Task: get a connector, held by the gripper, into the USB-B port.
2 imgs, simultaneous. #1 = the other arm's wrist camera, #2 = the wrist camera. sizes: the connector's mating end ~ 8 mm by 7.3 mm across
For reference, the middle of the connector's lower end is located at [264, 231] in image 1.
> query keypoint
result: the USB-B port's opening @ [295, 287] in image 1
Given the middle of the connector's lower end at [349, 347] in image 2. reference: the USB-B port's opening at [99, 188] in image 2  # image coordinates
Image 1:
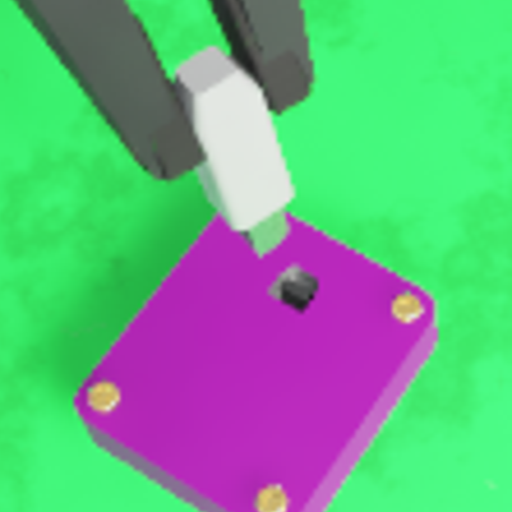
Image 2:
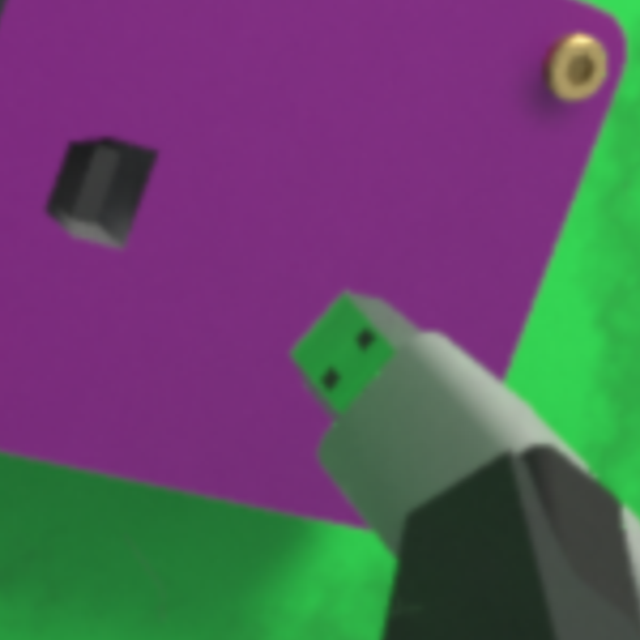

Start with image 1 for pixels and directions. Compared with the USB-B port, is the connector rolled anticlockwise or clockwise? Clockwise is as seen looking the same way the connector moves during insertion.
clockwise

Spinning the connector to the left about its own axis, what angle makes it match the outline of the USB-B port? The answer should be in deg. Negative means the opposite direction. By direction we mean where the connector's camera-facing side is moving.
-20

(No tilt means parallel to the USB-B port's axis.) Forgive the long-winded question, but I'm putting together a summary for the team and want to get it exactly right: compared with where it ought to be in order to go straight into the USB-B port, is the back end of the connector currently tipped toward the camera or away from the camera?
Away

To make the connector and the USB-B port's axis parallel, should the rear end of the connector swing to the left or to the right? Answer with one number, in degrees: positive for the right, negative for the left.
4

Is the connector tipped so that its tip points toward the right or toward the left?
Its tip points toward the right.

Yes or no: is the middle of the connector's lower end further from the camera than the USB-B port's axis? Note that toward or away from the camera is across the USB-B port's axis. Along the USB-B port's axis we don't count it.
no
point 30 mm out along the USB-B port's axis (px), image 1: [281, 215]
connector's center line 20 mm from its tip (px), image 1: [241, 170]
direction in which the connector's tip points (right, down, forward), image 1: [0.09, 0.58, 0.81]
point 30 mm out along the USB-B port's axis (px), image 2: [247, 318]
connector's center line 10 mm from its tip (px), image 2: [409, 416]
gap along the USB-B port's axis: 34 mm
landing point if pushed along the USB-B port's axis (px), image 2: [166, 195]
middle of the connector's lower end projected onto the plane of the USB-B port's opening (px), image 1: [282, 312]

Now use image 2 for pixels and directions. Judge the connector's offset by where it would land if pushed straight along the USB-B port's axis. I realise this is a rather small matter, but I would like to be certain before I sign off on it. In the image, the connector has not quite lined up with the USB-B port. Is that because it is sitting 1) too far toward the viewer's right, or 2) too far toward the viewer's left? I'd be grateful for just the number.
1

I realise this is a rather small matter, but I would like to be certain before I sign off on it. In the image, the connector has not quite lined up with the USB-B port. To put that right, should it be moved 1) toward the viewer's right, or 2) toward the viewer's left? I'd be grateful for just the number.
2

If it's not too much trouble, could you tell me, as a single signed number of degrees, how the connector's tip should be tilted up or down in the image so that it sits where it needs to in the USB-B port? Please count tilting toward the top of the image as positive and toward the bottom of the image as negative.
-6°

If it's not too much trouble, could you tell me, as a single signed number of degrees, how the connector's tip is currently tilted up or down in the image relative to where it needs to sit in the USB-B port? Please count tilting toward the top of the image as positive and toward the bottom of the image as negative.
+6°
